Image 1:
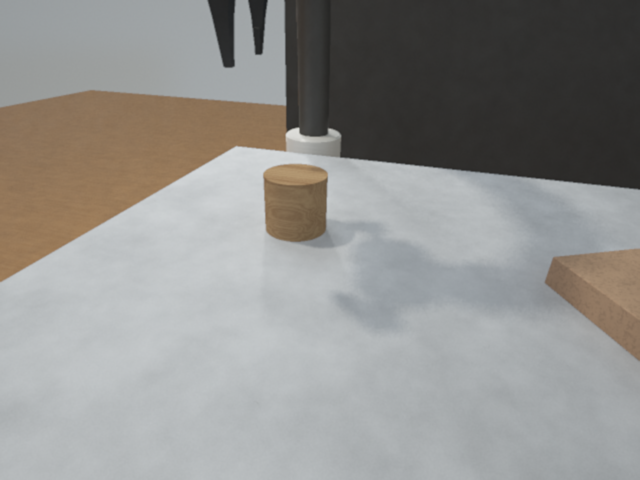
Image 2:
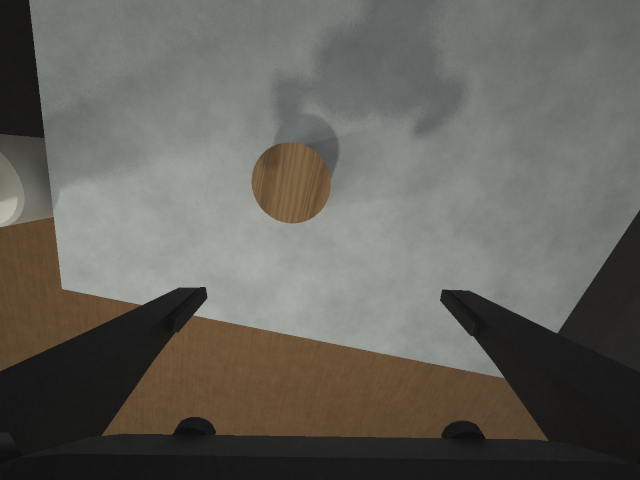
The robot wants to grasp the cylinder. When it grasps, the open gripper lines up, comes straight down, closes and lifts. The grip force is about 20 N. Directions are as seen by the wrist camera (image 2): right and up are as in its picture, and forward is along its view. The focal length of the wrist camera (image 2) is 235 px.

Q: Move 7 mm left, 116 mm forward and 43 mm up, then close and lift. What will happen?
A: A finger catches its edge, and pushes it aside.
